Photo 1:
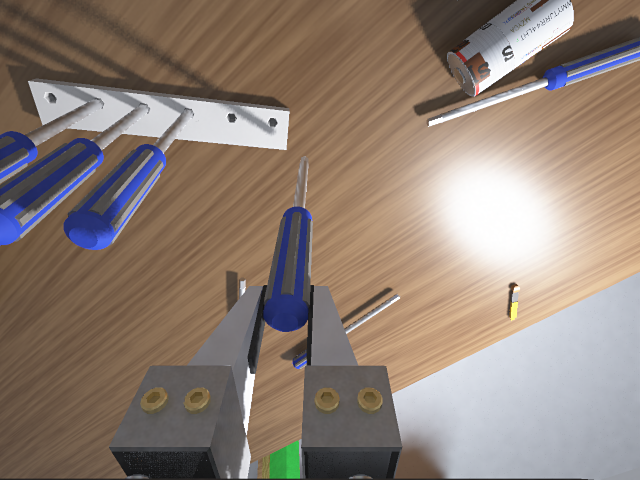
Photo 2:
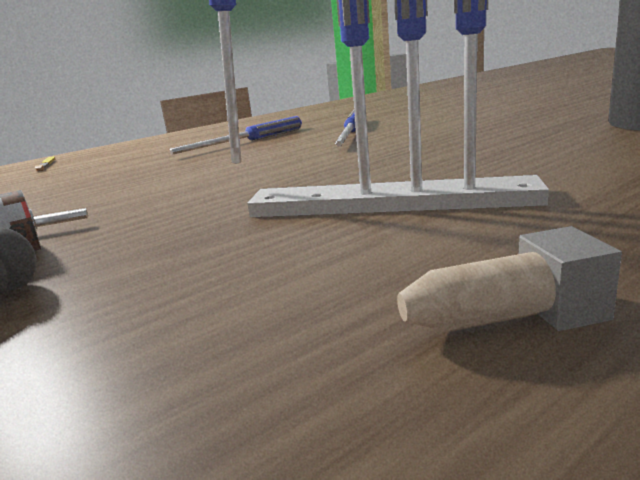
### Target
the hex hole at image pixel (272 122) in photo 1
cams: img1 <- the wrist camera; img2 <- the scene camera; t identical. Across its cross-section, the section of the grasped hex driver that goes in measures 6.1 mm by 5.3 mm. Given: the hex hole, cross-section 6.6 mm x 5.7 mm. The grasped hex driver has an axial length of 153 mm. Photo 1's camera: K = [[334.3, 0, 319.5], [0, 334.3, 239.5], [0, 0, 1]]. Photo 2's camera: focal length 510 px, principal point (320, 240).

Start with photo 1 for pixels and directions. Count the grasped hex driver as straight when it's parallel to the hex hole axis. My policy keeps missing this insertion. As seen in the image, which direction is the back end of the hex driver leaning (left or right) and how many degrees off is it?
Left, 5 degrees
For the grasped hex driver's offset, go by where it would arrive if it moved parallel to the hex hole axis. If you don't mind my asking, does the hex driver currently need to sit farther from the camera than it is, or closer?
closer
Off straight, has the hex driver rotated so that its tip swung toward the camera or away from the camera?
Away from the camera
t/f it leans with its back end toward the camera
true
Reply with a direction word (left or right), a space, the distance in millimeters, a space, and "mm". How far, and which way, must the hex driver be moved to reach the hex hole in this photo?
left 21 mm
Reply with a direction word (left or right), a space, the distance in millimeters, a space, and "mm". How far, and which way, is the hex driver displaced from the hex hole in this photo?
right 21 mm
